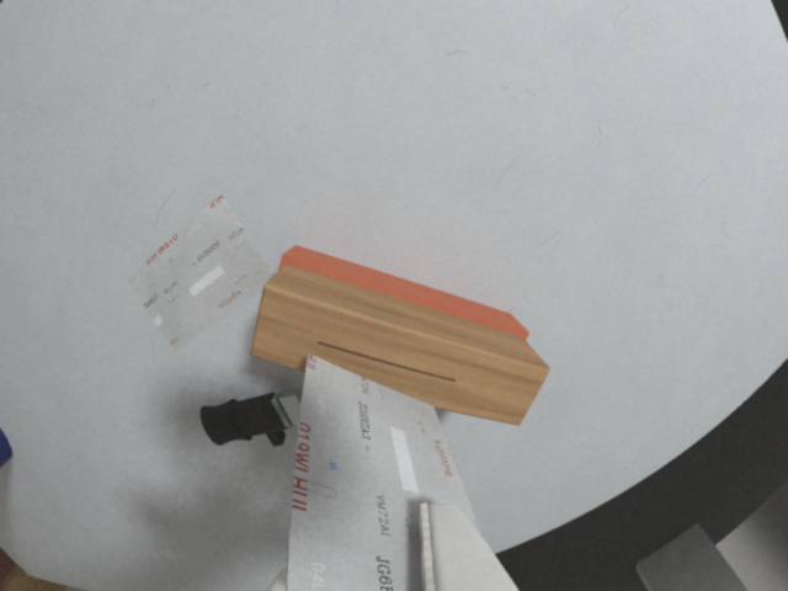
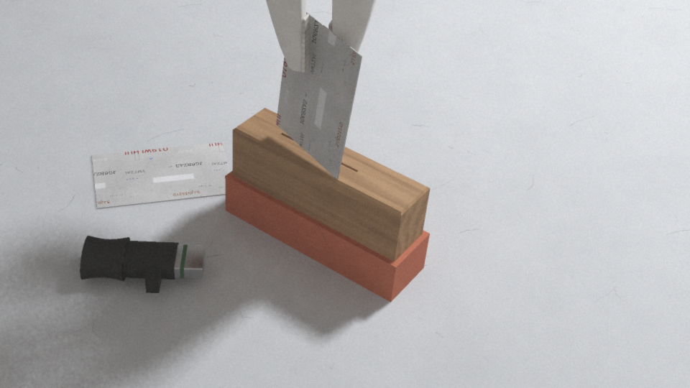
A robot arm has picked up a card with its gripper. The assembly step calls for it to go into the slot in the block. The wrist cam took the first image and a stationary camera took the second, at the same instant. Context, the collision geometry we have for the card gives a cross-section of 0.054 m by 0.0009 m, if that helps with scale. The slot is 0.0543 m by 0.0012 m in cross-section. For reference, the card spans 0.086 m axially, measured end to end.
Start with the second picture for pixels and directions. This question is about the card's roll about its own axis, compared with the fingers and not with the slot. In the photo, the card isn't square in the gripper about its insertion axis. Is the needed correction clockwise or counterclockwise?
Counterclockwise
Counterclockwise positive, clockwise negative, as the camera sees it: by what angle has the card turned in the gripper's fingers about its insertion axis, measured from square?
-31°
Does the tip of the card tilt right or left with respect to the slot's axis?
Left
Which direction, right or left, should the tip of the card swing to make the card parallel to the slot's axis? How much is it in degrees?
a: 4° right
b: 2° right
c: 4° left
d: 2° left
a
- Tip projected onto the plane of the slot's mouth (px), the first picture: x=374, y=378
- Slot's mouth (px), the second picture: x=318, y=151
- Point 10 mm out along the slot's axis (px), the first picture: x=389, y=377
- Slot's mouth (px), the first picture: x=388, y=363
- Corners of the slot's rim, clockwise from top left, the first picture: x=321, y=342, x=453, y=379, x=451, y=382, x=320, y=345
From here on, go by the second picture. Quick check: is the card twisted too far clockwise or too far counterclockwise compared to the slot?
clockwise
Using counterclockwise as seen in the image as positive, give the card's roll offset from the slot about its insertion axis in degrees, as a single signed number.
-12
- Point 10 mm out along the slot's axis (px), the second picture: x=319, y=137
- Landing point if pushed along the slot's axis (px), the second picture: x=306, y=155
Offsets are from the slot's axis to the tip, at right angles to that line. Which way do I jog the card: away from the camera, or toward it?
away
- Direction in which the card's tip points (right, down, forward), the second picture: [-0.14, 0.69, 0.71]
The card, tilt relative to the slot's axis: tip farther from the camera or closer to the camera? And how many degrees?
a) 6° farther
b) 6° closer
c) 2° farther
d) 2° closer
a
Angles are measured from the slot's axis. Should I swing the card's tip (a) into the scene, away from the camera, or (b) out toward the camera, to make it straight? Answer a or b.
b
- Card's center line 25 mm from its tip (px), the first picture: x=381, y=427
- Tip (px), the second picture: x=306, y=151
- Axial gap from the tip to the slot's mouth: 3.4 mm
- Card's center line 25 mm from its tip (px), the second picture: x=311, y=118
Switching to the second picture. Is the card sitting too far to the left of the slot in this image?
Yes
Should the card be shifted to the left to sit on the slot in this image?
No
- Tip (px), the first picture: x=374, y=383
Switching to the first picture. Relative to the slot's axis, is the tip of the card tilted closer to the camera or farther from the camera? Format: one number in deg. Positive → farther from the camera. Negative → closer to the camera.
-4
